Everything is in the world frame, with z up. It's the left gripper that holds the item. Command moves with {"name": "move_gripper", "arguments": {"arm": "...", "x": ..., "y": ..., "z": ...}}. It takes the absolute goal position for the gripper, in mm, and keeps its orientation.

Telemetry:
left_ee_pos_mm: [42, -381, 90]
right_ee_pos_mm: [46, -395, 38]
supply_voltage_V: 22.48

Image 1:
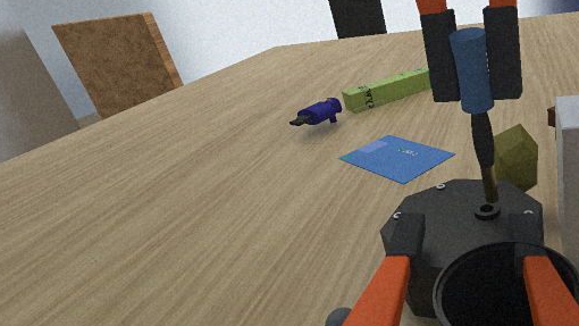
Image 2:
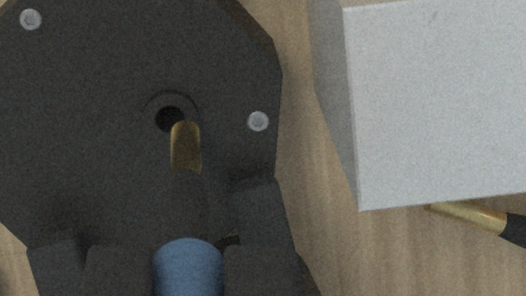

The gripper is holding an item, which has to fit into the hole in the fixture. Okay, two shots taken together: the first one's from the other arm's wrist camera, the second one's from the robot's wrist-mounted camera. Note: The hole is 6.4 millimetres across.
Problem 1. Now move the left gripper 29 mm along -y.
{"name": "move_gripper", "arguments": {"arm": "left", "x": 42, "y": -410, "z": 90}}
